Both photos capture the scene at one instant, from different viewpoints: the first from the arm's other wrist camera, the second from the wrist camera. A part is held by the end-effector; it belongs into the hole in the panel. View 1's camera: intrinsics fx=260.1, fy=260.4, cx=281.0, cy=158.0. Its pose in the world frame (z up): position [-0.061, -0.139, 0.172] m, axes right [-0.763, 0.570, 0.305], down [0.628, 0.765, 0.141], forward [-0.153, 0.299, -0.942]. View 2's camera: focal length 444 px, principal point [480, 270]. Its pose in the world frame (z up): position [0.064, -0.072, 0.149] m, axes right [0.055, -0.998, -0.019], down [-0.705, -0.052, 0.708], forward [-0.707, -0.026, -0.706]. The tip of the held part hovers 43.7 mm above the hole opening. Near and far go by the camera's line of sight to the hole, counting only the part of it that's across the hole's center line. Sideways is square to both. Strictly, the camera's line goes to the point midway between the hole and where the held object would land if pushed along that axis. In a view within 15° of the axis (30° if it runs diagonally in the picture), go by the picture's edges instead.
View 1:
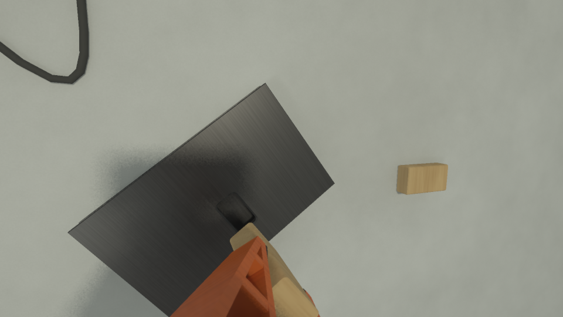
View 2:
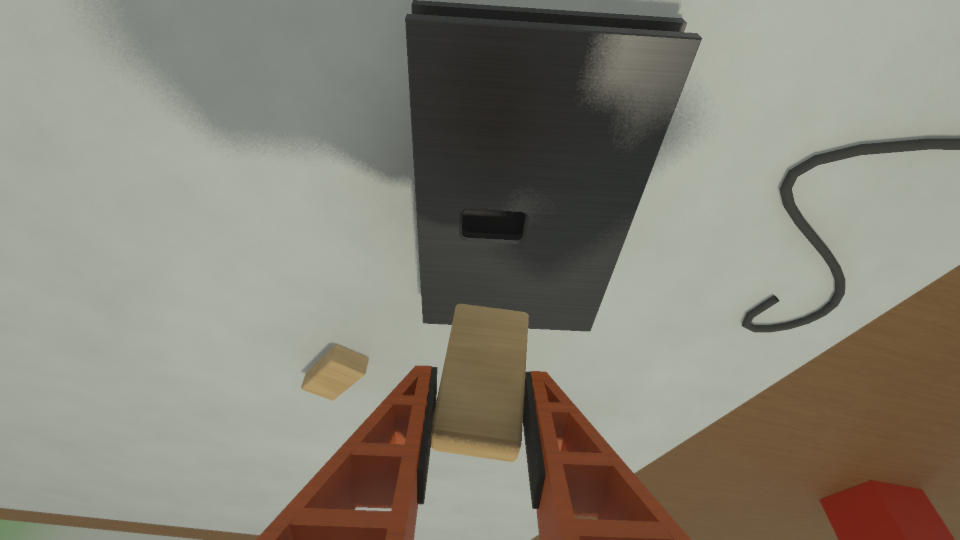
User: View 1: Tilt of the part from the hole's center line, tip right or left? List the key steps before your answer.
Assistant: Tip at [253, 245]
30 mm back along its center line: [277, 288]
If it were straight, that would be at [271, 285]
The difference has a component of 4.6 px right
At about 2.94 px/mm, that's 4.6 / 2.94 = 1.6 mm
Its back end leans asin(1.6 / 30) = 3° that way, so its tip points left
Answer: Left
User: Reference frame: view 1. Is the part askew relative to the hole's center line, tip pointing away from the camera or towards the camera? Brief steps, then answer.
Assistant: Tip at [253, 245]
30 mm back along its center line: [277, 288]
If it were straight, that would be at [271, 285]
The difference has a component of 6.6 px away from the camera
At about 2.45 px/mm, that's 6.6 / 2.45 = 2.7 mm
Its back end leans asin(2.7 / 30) = 5° that way, so its tip points towards the camera
Answer: Towards
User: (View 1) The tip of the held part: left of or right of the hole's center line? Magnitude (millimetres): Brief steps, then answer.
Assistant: Tip at [253, 245], hole at [237, 213]
Gap along the axis ≈ 43.7 mm
Pushed straight in, it lands at [239, 213]
Its miss has a component of 2.0 px right
Scale that way ≈ 1.67 px/mm
Offset = 2.0 / 1.67 = 1.2 mm
Answer: Right, 1.2 mm
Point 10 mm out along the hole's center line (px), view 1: [239, 219]
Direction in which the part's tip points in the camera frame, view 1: [-0.38, -0.20, 0.90]
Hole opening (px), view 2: [493, 227]
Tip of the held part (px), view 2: [491, 318]
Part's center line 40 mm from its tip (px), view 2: [474, 445]
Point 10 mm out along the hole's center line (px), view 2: [493, 244]
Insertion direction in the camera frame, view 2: [0.02, -0.71, 0.71]
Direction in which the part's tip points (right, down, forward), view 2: [0.12, -0.72, 0.69]
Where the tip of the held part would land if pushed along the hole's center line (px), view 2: [491, 229]
